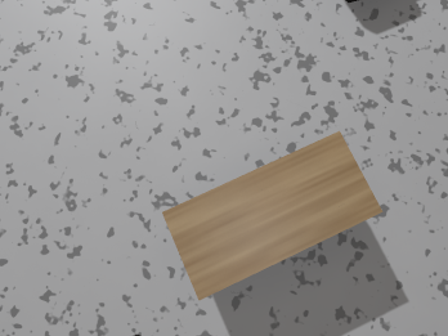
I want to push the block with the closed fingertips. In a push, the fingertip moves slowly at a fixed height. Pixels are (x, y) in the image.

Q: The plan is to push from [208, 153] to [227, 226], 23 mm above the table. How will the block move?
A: It slides, and turns counterclockwise by about 25° (seen from above).
